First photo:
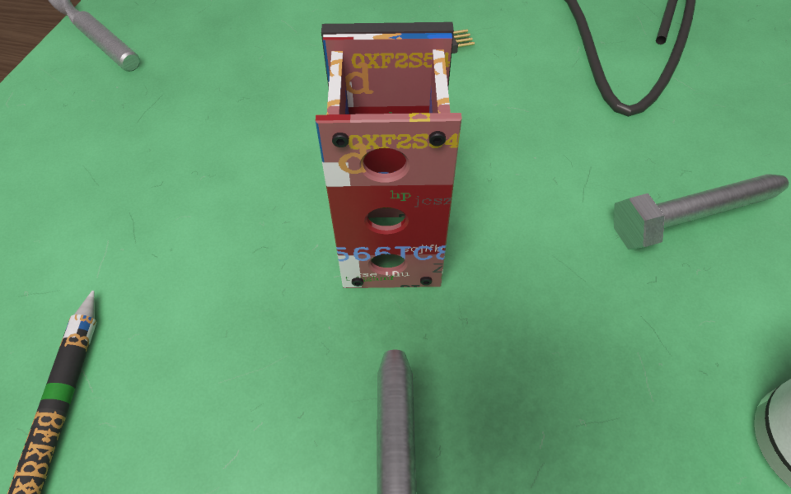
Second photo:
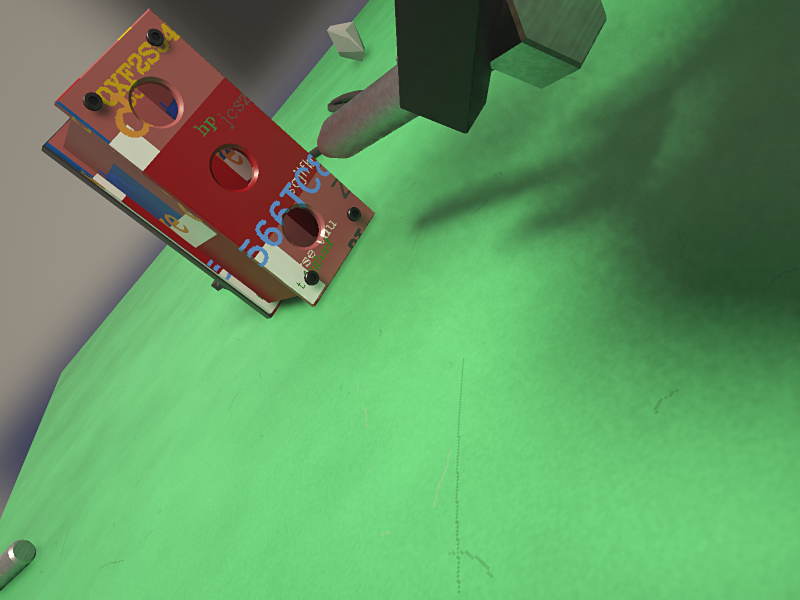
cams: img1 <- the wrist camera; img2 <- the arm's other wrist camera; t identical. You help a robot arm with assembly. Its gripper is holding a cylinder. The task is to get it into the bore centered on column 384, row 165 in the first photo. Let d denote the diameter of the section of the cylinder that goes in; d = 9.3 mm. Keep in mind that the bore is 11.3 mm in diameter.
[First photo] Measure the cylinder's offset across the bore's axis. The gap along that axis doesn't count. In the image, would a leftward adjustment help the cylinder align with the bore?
Yes
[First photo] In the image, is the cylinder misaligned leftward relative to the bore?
No
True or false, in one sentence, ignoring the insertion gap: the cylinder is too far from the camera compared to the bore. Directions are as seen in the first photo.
True, it is too far from the camera.
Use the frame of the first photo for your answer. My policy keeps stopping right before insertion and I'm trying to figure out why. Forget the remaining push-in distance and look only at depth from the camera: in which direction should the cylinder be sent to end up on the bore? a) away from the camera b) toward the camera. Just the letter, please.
b
